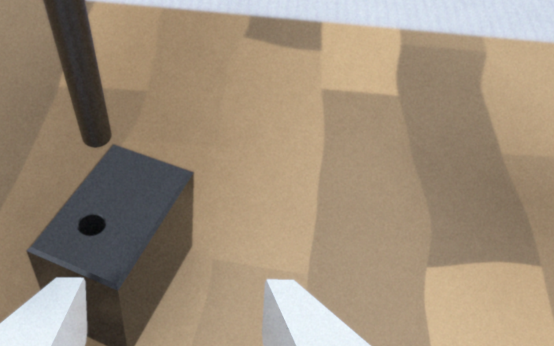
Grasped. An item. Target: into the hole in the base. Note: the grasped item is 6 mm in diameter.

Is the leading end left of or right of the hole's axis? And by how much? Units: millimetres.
Right, 4.4 mm

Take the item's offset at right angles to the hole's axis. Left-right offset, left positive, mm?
-4.4 mm

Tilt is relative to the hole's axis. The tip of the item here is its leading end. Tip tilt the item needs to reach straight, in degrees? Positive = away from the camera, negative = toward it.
-11°

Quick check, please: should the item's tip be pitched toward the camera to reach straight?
Yes

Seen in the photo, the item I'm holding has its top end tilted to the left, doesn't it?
Yes

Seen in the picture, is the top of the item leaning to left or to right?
left
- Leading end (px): [96, 136]
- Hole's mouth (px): [91, 224]
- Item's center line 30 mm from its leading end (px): [69, 21]
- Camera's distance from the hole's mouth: 13.3 cm
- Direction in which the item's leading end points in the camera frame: [0.01, 0.50, 0.87]
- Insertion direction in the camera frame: [0.00, 0.65, 0.76]
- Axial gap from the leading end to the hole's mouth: 27.2 mm
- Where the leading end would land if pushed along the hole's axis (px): [109, 220]
